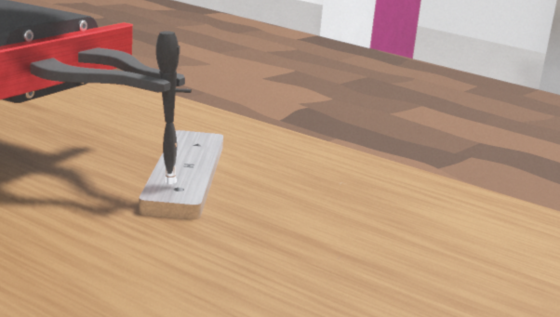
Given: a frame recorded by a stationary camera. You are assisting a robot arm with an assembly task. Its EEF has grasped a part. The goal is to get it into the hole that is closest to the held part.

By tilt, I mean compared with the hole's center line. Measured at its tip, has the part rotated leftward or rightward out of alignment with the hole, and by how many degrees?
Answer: Rightward, 4°
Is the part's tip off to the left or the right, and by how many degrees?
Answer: The right, 4°
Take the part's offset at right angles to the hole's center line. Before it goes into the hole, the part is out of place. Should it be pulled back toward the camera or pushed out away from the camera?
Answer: Pulled back
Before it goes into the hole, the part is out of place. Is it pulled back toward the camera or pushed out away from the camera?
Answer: Pushed out
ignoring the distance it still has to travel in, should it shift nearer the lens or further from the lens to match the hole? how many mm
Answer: nearer the lens, 2.1 mm
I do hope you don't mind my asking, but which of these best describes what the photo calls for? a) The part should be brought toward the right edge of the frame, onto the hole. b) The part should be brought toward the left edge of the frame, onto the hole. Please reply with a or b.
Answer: a
